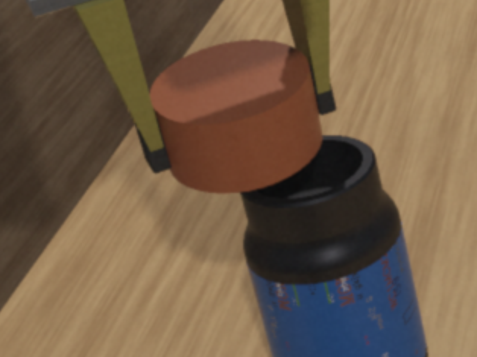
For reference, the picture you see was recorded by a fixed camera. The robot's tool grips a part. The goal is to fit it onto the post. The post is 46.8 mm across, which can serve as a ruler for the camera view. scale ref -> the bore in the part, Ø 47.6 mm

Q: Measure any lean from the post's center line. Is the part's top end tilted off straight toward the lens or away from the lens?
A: Toward the lens, 6 degrees.
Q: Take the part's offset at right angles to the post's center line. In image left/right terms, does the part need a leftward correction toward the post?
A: No
